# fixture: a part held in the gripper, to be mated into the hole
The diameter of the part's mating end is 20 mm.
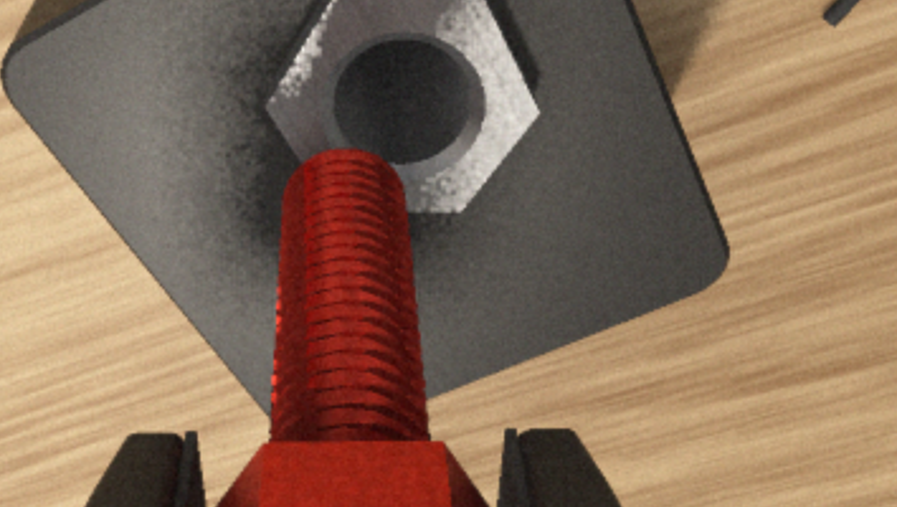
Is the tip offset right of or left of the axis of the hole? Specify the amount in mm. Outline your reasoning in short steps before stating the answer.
Tip at (344, 199), hole at (402, 110)
Gap along the axis ≈ 3.6 mm
Pushed straight in, it lands at (344, 187)
Its miss has a component of 60.9 px left
Scale that way ≈ 6.35 px/mm
Offset = 60.9 / 6.35 = 9.6 mm
=> left, 9.6 mm

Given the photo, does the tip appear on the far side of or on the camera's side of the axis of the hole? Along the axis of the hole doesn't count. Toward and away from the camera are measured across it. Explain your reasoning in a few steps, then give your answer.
Tip at (344, 199), hole at (402, 110)
Gap along the axis ≈ 3.6 mm
Pushed straight in, it lands at (344, 187)
Its miss has a component of 74.6 px away from the camera
Scale that way ≈ 5.58 px/mm
Offset = 74.6 / 5.58 = 13.4 mm
=> far side

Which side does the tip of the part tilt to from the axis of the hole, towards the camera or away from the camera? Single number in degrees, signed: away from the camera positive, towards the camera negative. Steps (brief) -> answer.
If it were straight, the part would be seen about 32° from end-on
It's seen about 32° from end-on
Its tail end leans 32 - 32 = 0°
=> 0
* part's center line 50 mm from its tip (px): (349, 414)
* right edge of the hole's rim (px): (472, 107)
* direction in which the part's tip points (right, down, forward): [-0.01, -0.62, 0.78]
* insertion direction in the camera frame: [0.00, -0.63, 0.77]
